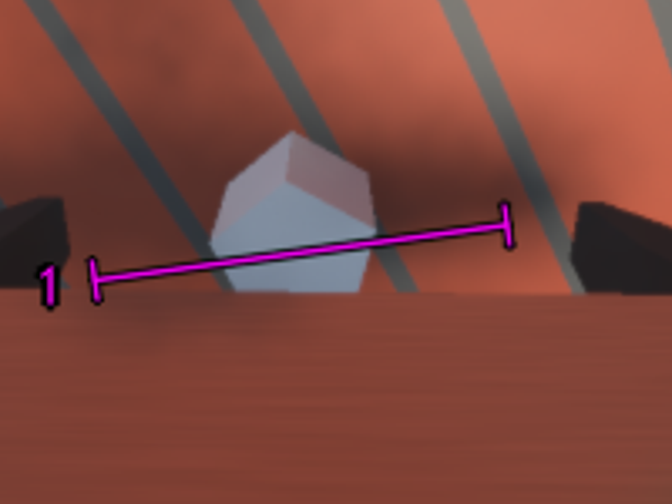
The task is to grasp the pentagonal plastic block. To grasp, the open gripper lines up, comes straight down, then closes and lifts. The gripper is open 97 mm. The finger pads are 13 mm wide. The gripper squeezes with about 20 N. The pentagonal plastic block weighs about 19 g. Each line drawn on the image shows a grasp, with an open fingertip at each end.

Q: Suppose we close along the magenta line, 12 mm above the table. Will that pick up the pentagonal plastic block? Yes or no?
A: Yes
